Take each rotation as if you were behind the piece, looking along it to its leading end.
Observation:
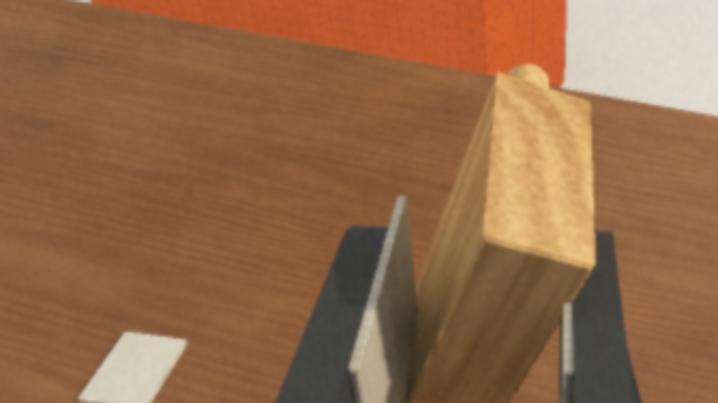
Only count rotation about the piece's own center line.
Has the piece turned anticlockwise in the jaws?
no
